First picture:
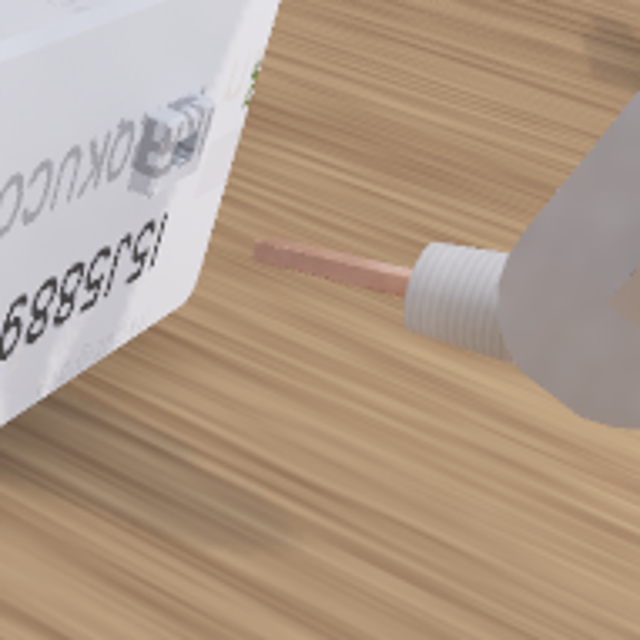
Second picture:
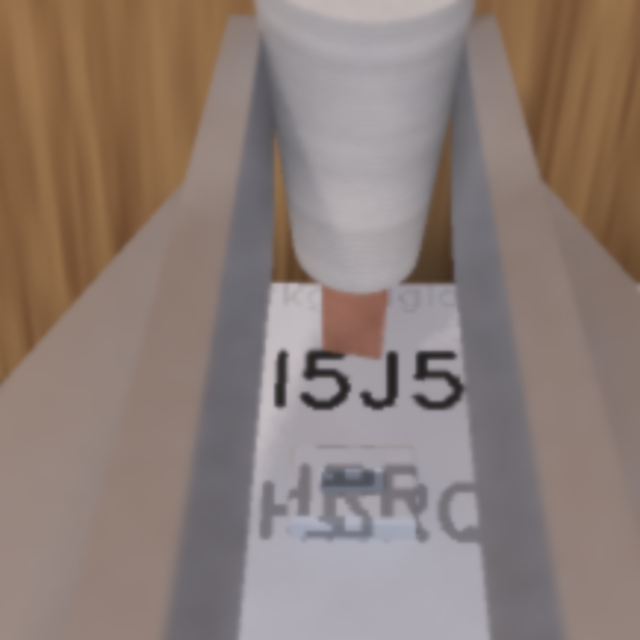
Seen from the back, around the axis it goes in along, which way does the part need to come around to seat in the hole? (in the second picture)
Counterclockwise
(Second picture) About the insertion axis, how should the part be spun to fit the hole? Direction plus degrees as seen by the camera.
CCW 10°
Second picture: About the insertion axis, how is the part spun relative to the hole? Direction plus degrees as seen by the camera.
CW 10°
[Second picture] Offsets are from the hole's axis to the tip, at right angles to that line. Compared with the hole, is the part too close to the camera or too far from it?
Too far
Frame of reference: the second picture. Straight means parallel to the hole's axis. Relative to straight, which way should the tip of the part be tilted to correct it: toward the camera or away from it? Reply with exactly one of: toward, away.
toward
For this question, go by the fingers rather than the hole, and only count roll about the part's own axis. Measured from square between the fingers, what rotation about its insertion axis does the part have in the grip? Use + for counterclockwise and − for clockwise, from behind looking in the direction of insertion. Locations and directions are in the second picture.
-11°
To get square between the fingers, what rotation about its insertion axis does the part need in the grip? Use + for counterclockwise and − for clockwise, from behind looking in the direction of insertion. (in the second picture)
11°
